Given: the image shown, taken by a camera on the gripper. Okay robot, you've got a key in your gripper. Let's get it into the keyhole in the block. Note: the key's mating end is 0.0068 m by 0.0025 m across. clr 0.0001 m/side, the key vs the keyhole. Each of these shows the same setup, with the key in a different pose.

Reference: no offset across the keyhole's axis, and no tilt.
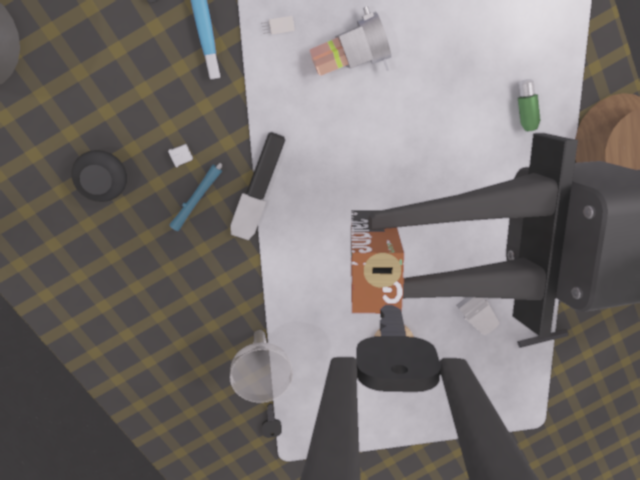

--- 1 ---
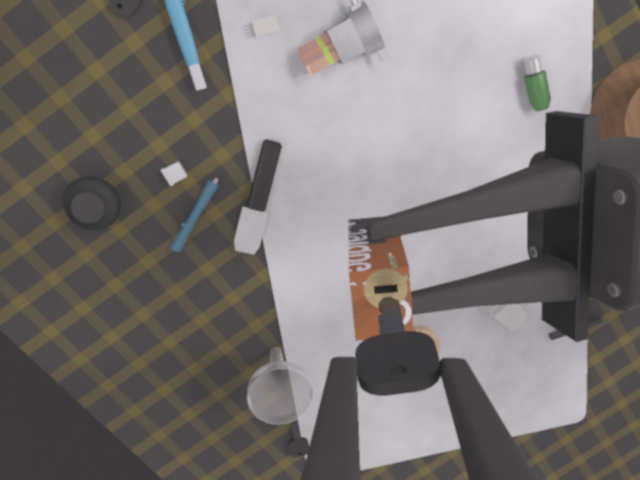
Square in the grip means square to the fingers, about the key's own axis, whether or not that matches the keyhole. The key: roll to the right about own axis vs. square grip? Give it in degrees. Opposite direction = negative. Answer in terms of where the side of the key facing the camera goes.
-9
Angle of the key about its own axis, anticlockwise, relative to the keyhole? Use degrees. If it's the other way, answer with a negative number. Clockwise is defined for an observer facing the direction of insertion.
4

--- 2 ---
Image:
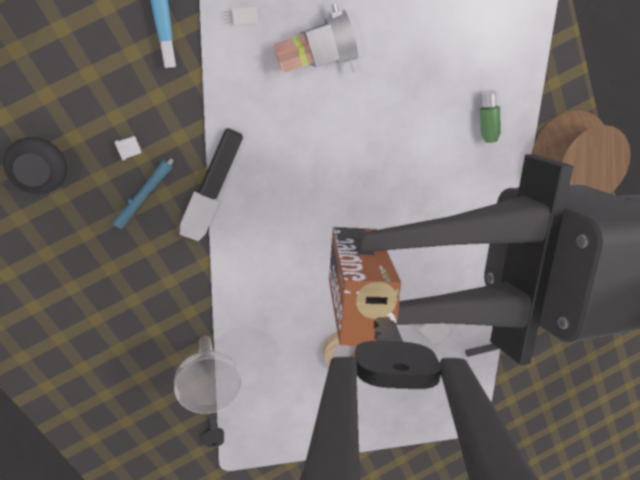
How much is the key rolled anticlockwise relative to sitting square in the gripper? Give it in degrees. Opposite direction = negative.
-3
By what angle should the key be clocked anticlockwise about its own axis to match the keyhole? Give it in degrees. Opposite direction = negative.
0

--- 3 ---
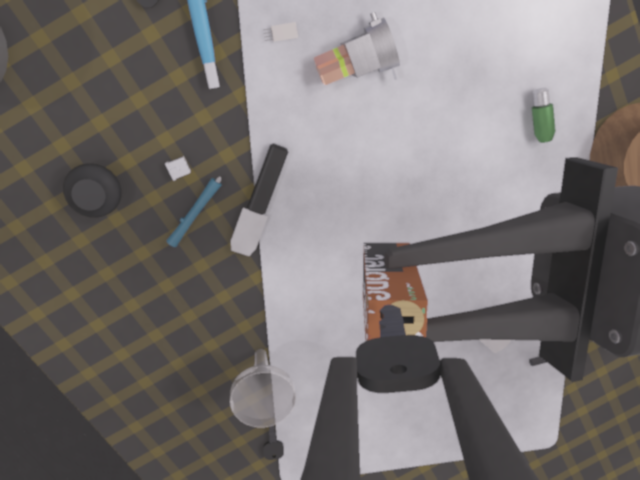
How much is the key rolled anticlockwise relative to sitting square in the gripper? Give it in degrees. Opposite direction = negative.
7
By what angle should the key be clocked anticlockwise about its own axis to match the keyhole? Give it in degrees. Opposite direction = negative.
-7
